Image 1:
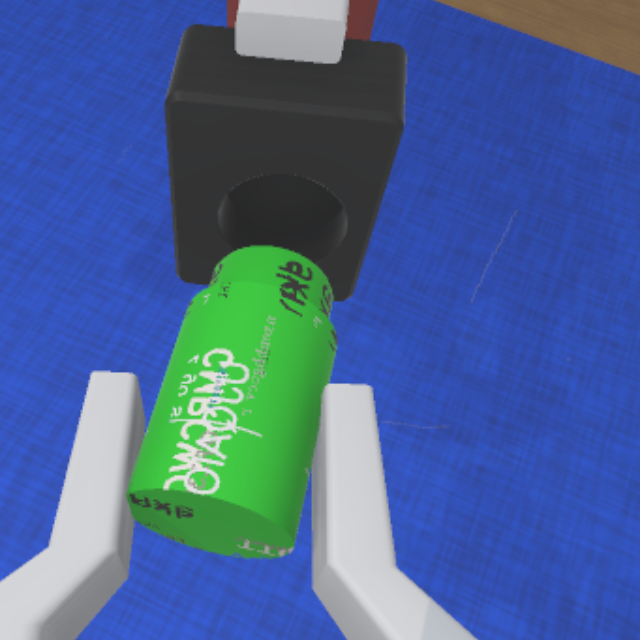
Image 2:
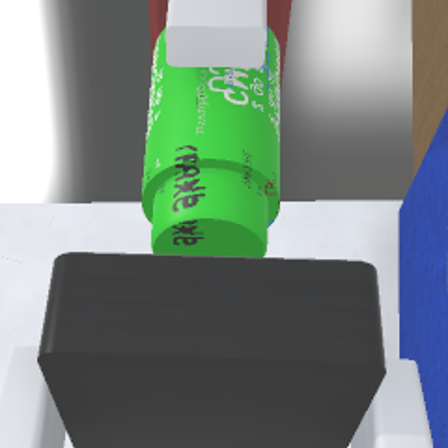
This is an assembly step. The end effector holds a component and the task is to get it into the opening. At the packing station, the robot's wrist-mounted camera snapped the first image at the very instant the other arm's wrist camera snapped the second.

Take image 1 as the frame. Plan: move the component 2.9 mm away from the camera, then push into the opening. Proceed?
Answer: No. Swing the component's back end 6 degrees right, pivoting on its tip. Then make that move, and guide it straight in.
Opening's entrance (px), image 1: (281, 225)
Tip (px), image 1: (272, 287)
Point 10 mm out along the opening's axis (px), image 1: (275, 271)
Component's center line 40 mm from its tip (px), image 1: (209, 517)
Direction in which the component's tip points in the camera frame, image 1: [0.25, -0.88, 0.41]
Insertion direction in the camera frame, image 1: [0.15, -0.90, 0.42]
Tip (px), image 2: (208, 252)
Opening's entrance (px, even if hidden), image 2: (223, 332)
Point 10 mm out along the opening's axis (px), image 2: (225, 280)
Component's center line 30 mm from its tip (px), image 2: (214, 110)
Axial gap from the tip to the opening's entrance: 15.6 mm
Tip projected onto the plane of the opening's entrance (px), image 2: (205, 331)
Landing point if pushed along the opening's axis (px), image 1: (283, 213)
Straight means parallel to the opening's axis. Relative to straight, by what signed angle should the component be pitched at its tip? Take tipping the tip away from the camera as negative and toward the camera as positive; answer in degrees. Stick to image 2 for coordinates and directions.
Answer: +6°
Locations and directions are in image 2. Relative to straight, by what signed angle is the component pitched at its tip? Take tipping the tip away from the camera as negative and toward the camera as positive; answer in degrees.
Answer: -6°
